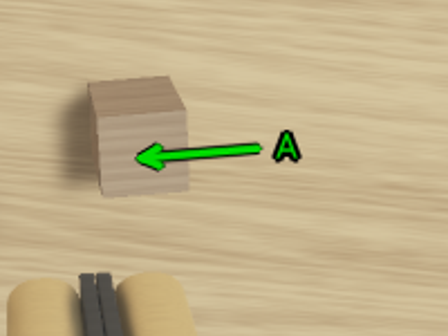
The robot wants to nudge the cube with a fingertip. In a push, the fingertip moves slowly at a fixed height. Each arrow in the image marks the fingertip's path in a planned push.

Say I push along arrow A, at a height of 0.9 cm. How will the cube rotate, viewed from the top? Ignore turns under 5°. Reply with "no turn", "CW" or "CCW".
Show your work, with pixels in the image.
The push goes from (257, 148) to (141, 158).
In the image, it goes mostly left.
The center of mass is at (136, 134).
The push's line passes below the center of mass.
Pushing left, below the center of mass, turns it clockwise.
Answer: CW
